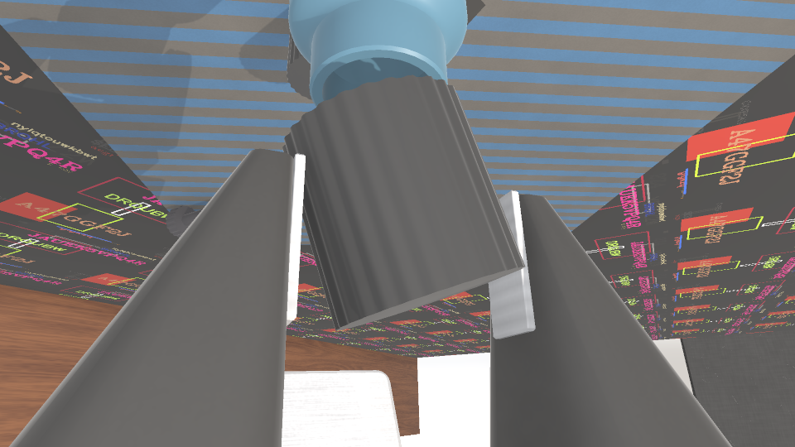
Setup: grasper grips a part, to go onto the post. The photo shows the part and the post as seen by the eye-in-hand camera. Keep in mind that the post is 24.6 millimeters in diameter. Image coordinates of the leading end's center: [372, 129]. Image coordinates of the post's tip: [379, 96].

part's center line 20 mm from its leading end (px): [409, 237]
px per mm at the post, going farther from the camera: 3.5
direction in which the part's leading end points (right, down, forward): [-0.31, -0.93, 0.22]
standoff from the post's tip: 7 mm
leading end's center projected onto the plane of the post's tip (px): [372, 96]
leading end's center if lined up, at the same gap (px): [379, 130]
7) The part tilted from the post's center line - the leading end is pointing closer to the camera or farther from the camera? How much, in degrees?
8° closer
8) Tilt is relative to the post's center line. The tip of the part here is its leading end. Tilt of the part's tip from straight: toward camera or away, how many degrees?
Toward, 8°
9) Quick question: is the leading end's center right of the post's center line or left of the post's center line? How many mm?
1 mm left
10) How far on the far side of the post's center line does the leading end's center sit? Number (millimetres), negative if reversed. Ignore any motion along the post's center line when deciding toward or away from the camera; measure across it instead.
0
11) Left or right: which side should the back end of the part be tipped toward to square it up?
Left
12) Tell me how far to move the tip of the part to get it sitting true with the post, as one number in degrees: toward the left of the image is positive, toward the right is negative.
-17°
